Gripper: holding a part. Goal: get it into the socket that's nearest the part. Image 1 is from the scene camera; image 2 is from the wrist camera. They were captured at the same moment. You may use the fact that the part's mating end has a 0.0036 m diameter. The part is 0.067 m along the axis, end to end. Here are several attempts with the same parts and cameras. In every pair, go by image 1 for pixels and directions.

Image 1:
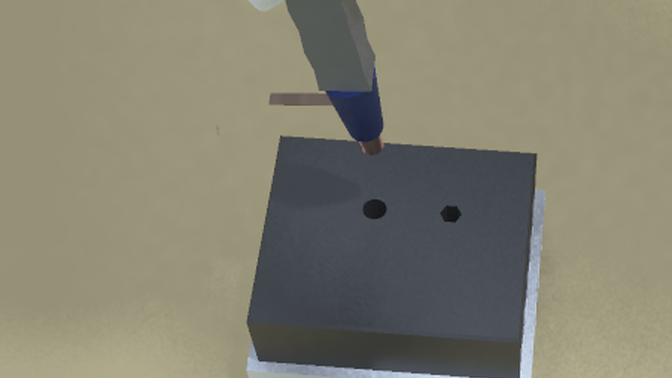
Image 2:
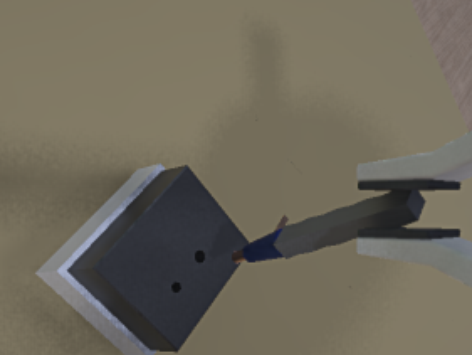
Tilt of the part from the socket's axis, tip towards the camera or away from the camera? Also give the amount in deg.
away, 5°

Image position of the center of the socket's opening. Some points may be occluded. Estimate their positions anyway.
(374, 208)

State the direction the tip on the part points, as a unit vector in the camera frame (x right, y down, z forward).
[0.12, 0.37, 0.92]

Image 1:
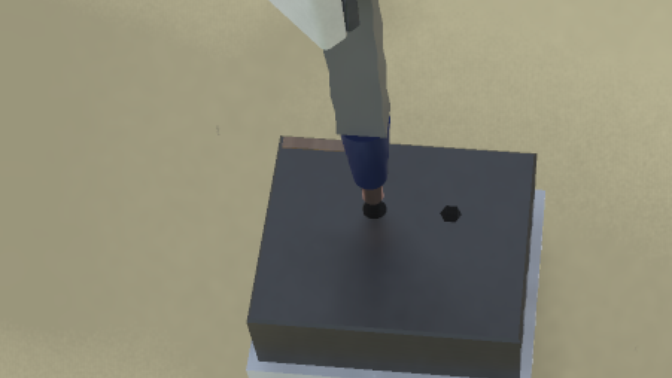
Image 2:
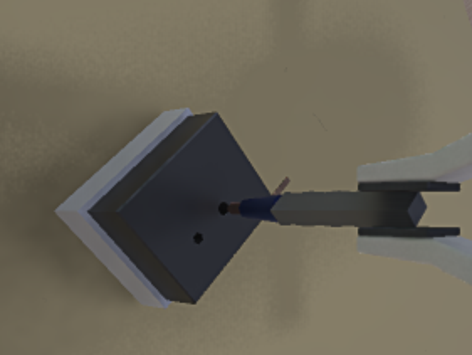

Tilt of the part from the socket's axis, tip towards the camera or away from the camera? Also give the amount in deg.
0°

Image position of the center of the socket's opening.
(374, 208)

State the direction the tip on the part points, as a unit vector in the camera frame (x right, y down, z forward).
[0.01, 0.46, 0.89]

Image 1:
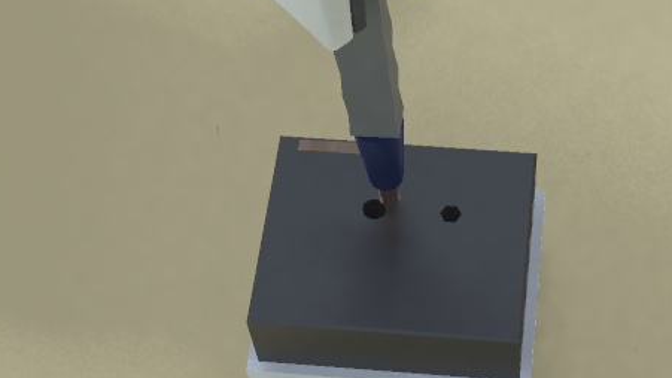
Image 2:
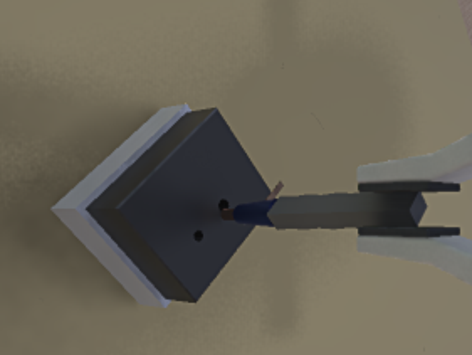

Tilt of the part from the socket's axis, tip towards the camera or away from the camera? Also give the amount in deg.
towards, 1°

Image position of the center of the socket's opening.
(374, 208)

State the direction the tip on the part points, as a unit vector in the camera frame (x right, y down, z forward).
[0.05, 0.46, 0.88]

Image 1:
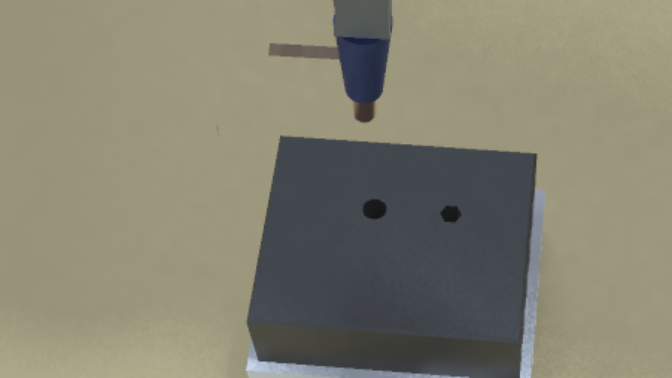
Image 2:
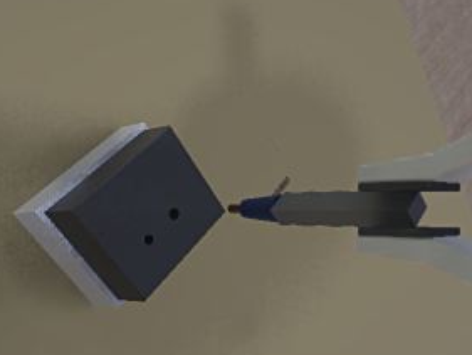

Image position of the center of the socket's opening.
(374, 208)

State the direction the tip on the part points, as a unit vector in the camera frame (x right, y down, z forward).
[-0.05, 0.46, 0.89]
